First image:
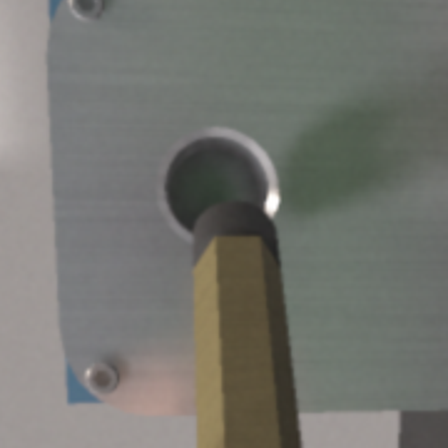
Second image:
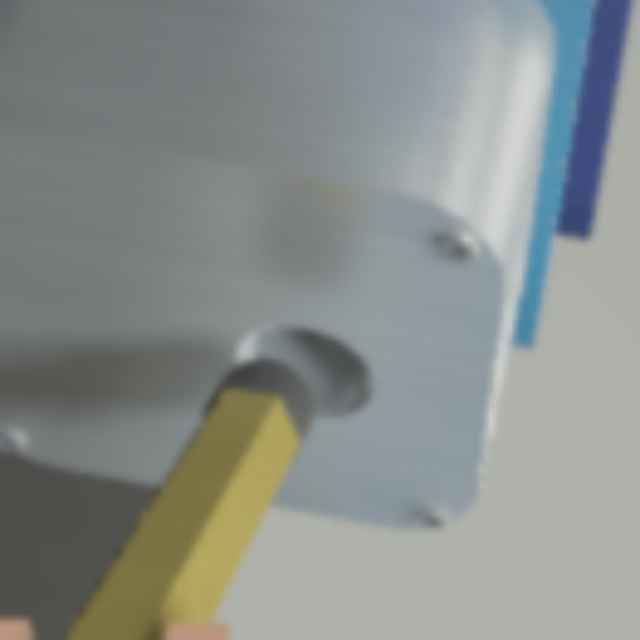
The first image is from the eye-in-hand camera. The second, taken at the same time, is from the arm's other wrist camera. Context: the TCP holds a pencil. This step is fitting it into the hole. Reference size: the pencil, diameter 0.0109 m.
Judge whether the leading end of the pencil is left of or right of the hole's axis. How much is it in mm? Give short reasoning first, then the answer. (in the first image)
Leading end at (235, 234), hole at (217, 189)
Gap along the axis ≈ 9.0 mm
Pushed straight in, it lands at (233, 233)
Its miss has a component of 14.4 px right
Scale that way ≈ 7.41 px/mm
Offset = 14.4 / 7.41 = 1.9 mm
Answer: right, 1.9 mm

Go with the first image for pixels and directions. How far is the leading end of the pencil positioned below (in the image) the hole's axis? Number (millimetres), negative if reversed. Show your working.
Leading end at (235, 234), hole at (217, 189)
Gap along the axis ≈ 9.0 mm
Pushed straight in, it lands at (233, 233)
Its miss has a component of 44.1 px down in the image
Scale that way ≈ 7.43 px/mm
Offset = 44.1 / 7.43 = 5.9 mm
Answer: 5.9

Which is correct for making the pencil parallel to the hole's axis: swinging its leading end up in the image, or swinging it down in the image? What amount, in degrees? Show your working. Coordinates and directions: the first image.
Leading end at (235, 234)
30 mm back along its center line: (244, 368)
If it were straight, that would be at (243, 236)
The difference has a component of 133.3 px down in the image
At about 9.1 px/mm, that's 133.3 / 9.1 = 14.6 mm
Its back end leans asin(14.6 / 30) = 29° that way, so its leading end points up in the image
Answer: down, 29°

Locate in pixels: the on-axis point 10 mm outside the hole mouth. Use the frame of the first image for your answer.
(218, 187)

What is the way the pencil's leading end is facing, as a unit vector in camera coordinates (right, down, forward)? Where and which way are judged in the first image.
[-0.16, -0.63, 0.76]

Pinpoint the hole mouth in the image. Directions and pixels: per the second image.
(305, 374)

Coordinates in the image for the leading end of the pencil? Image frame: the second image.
(268, 401)

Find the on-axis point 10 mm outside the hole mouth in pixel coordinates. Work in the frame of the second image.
(285, 444)

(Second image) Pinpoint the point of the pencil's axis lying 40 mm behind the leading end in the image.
(167, 579)

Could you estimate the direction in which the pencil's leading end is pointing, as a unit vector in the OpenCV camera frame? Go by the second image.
[0.19, -0.48, 0.86]

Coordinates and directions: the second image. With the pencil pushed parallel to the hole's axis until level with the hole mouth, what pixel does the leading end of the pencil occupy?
(286, 338)

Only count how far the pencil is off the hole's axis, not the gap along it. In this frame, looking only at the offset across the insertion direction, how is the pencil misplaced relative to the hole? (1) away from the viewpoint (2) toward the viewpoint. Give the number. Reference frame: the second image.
2

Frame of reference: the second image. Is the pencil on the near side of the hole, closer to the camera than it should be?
Yes
